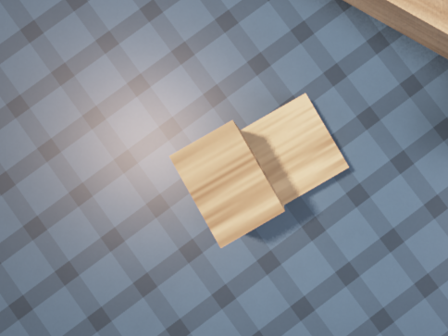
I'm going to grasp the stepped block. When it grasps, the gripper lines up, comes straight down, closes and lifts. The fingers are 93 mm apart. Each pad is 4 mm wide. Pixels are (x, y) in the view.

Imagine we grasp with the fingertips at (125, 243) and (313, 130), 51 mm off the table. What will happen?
The fingers miss it, and close on air.
